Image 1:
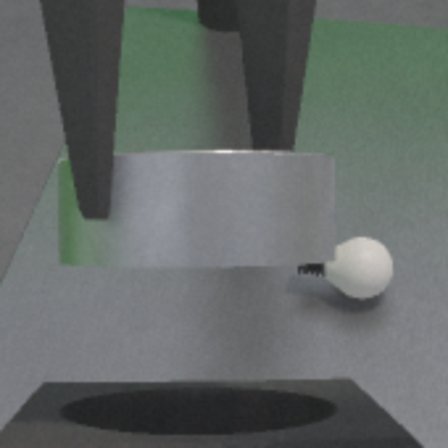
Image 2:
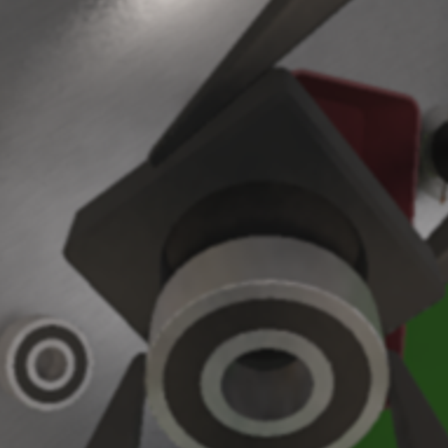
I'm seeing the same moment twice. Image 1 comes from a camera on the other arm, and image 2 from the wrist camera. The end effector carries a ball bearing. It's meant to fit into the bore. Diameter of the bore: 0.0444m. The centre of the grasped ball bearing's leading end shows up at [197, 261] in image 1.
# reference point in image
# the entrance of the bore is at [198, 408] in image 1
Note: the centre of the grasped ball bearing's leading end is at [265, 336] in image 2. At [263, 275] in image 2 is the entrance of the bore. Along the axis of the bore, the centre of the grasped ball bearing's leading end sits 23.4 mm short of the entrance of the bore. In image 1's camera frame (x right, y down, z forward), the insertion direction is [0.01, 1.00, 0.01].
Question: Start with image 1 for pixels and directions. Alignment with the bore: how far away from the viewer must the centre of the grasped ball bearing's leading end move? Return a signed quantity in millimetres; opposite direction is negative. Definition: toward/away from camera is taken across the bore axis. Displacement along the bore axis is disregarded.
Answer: 0.0
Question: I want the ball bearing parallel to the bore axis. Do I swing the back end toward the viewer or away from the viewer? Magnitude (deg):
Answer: 0.0 degrees
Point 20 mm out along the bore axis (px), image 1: [197, 283]
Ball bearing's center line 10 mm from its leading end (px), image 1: [196, 198]
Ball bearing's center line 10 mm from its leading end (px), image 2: [266, 366]
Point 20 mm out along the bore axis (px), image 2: [265, 326]
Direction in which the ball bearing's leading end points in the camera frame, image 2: [-0.02, -0.36, 0.93]
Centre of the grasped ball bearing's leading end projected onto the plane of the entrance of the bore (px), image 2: [263, 275]
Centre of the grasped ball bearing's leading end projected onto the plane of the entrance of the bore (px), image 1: [198, 408]
